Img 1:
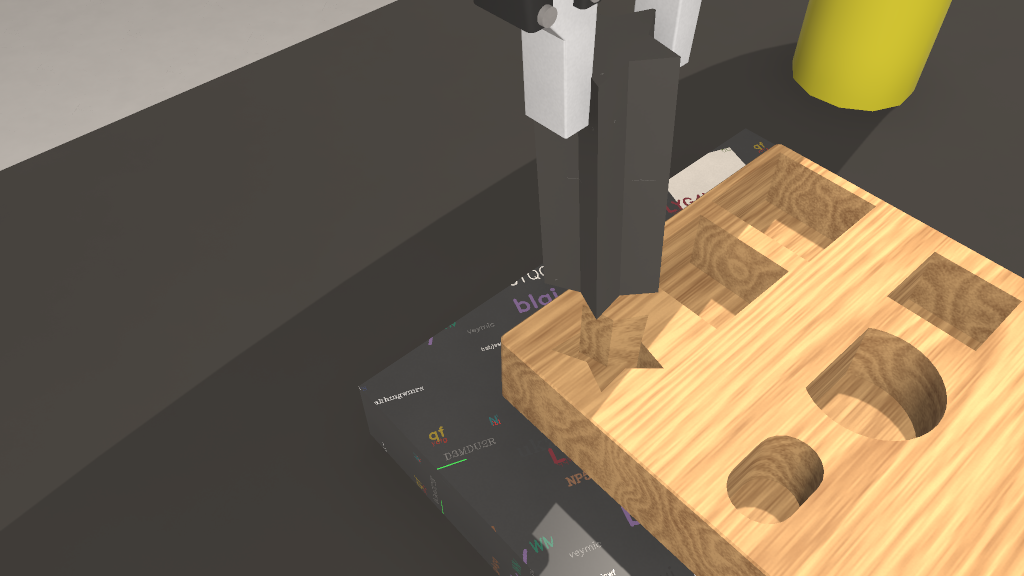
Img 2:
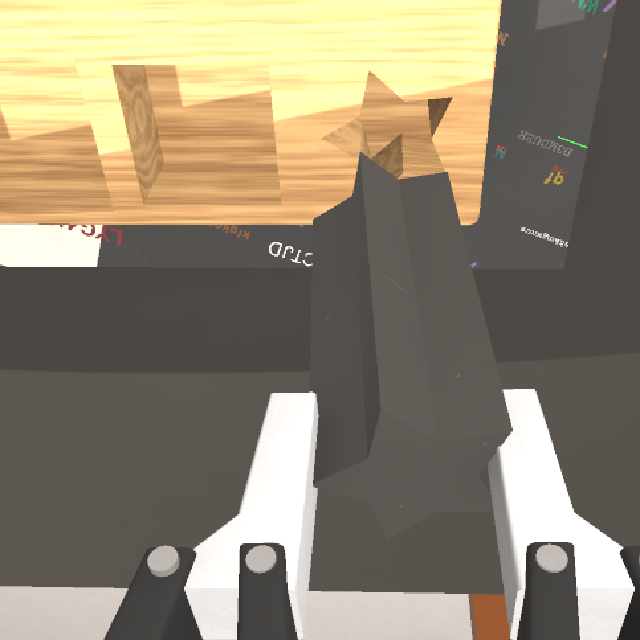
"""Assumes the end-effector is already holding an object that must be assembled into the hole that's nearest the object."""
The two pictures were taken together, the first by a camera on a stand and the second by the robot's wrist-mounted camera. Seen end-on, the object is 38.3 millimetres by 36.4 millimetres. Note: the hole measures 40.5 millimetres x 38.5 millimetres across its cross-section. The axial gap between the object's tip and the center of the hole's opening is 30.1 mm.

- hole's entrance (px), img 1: (609, 344)
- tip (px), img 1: (602, 274)
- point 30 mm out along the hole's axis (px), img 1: (617, 289)
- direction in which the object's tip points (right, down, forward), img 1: [0.07, 0.65, 0.75]
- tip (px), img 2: (386, 214)
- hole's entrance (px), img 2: (391, 138)
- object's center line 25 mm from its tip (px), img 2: (392, 268)
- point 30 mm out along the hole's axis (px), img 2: (392, 187)
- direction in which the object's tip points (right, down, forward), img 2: [-0.03, -0.68, 0.74]
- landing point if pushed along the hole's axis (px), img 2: (386, 163)
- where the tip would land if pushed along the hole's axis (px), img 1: (596, 329)
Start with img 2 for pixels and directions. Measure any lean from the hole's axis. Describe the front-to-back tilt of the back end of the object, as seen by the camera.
Leaning away from the camera
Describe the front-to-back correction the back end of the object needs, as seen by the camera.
Leaning toward the camera
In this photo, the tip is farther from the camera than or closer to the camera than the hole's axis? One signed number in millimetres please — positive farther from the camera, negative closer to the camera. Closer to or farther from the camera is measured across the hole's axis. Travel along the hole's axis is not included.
8
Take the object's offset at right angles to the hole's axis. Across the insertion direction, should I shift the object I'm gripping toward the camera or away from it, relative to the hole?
I should shift it toward the camera.
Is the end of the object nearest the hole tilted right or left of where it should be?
left
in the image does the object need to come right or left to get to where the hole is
right
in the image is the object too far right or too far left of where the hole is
too far left
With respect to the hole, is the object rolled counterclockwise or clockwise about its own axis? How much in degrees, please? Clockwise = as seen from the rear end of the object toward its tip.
2° counterclockwise
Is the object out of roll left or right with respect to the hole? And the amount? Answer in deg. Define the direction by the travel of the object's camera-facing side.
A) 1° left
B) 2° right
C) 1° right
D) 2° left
D
